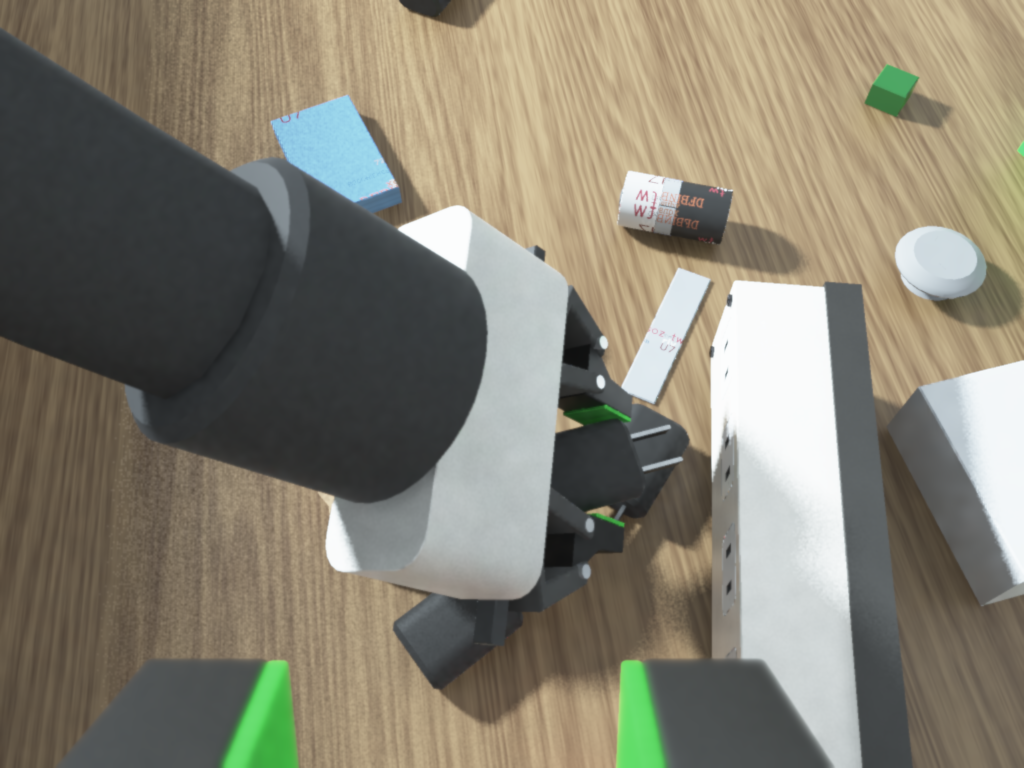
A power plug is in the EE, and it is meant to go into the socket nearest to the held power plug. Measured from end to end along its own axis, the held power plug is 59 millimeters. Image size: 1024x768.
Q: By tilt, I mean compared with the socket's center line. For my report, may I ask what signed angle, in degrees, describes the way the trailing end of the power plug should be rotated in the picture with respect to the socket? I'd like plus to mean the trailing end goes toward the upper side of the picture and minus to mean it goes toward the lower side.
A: +19°

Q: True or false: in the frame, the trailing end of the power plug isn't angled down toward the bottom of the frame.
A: False

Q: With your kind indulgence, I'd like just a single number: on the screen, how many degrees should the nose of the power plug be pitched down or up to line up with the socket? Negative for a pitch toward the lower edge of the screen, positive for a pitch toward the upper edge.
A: -19°

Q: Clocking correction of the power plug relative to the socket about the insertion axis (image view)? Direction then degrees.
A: CCW 9 deg

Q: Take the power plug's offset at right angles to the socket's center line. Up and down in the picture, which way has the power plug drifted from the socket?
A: Up

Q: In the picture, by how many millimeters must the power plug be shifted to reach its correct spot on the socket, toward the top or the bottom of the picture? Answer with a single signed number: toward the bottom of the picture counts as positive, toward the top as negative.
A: +3 mm

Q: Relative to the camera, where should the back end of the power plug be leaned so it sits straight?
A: Away from the camera

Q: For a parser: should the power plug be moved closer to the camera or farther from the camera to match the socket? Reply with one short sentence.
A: It should be moved closer to the camera.

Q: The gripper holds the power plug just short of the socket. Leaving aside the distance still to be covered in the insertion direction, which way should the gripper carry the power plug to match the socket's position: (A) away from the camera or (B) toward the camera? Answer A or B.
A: B

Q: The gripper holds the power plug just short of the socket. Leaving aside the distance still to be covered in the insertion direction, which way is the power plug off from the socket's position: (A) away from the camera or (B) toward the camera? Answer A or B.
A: A
